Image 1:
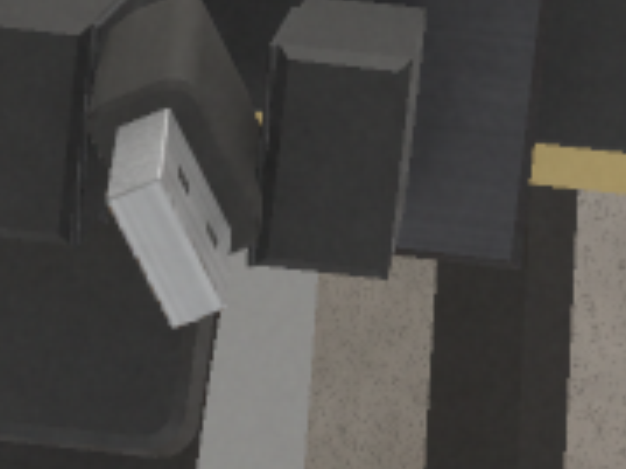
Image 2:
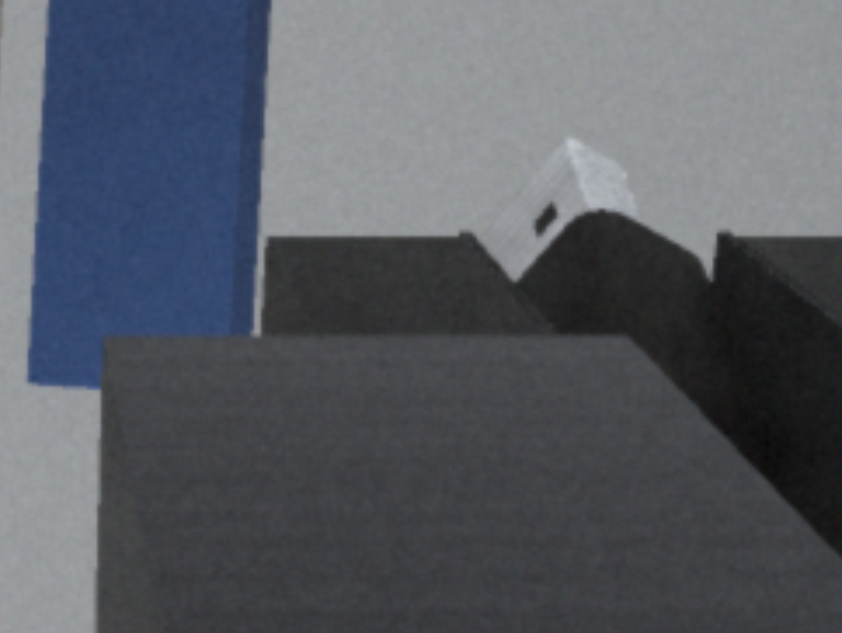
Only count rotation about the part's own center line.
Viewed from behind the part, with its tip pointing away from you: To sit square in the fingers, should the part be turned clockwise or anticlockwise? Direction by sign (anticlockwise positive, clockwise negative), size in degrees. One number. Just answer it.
28

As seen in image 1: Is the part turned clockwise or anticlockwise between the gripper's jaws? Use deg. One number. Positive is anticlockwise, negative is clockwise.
28
